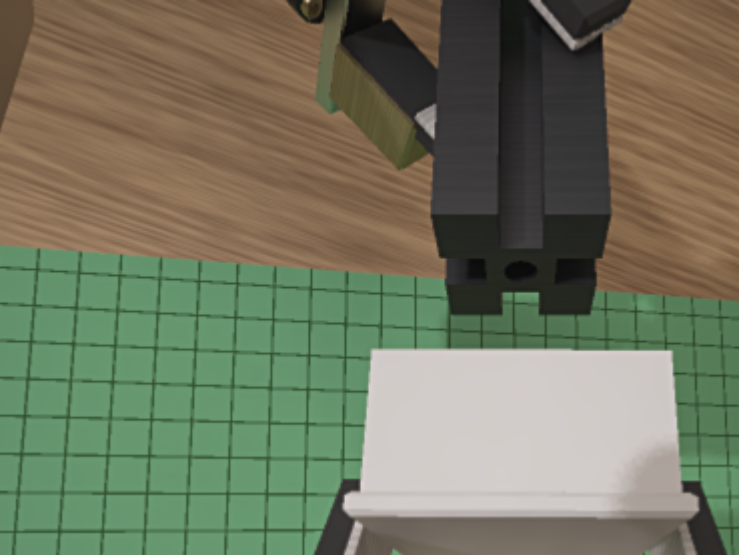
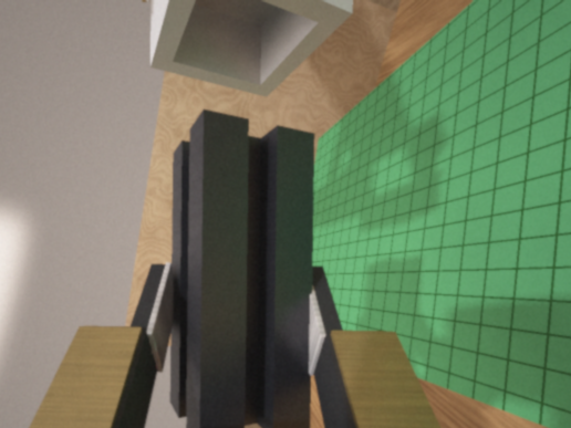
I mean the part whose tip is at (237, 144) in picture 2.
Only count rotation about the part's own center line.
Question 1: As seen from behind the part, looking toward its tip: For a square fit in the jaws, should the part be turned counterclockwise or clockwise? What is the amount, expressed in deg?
24.3° counterclockwise

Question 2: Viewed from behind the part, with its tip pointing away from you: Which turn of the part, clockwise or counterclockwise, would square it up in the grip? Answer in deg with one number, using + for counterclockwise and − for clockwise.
24.3
